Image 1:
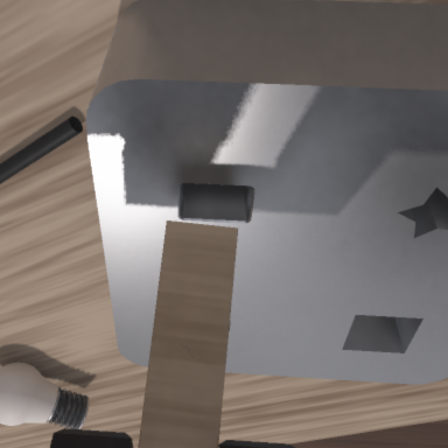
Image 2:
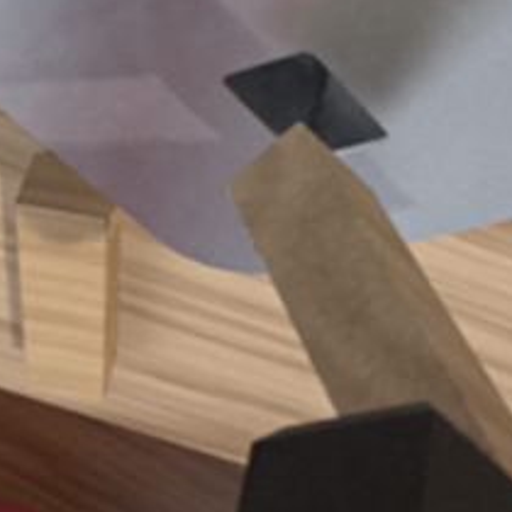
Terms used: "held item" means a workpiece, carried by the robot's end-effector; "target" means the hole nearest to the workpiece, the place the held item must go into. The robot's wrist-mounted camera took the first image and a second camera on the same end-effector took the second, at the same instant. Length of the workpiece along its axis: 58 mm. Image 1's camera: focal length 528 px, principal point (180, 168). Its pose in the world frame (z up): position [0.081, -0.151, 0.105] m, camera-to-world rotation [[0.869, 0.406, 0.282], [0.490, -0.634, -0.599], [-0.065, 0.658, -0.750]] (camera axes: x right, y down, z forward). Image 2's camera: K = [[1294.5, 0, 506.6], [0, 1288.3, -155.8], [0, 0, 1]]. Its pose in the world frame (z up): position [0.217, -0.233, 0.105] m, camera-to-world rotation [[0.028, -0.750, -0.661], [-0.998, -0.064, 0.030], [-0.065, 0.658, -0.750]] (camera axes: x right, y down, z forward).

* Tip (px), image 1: (202, 227)
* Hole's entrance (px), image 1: (215, 203)
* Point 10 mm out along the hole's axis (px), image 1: (214, 243)
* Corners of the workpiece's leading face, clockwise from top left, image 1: (166, 220), (238, 228), (236, 234), (169, 227)
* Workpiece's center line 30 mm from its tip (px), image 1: (183, 403)
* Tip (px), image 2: (301, 188)
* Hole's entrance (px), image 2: (307, 109)
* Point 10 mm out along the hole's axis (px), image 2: (286, 202)
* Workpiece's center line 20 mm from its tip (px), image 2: (390, 347)
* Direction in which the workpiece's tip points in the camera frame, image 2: [-0.47, -0.41, 0.78]
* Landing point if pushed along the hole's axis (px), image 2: (314, 125)
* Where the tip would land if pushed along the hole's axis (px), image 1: (203, 200)

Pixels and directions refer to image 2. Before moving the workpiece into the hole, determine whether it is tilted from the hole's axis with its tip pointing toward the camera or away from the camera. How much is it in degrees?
Away, 21°

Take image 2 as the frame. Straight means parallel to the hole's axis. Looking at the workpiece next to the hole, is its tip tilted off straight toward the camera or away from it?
Its tip is tilted off away from the camera.

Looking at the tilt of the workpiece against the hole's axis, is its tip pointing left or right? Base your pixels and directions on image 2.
Left

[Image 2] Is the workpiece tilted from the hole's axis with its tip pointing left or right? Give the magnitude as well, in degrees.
Left, 28°

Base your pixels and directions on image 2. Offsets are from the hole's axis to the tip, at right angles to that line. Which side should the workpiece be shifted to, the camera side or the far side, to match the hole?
The camera side, 2.1 mm.

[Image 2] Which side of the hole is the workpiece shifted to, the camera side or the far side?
The far side, 2.1 mm.
